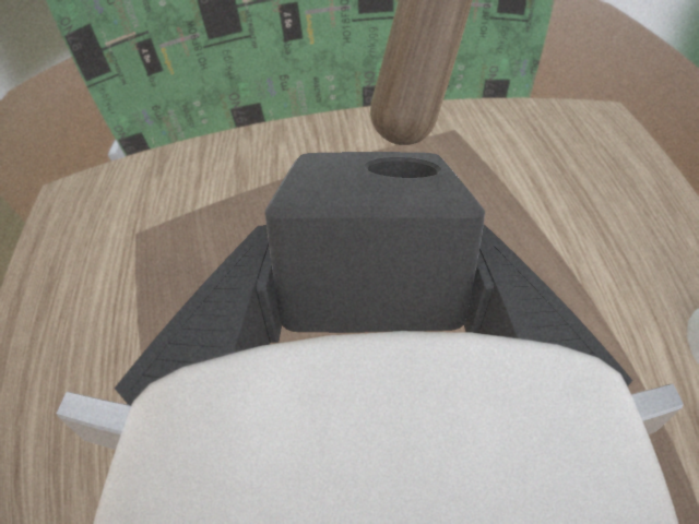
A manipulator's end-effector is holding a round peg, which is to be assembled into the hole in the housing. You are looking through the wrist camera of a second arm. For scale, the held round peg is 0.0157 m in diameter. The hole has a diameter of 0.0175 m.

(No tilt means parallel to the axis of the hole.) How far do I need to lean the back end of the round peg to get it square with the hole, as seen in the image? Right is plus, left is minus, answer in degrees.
-14°

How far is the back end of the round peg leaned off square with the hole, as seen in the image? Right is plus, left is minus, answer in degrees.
14°

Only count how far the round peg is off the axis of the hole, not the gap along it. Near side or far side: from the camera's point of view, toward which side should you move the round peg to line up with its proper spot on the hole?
Far side

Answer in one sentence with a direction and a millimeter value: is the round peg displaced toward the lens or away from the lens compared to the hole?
It is displaced 3.0 mm toward the lens.

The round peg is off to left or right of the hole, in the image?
Left

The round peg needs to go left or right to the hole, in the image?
Right
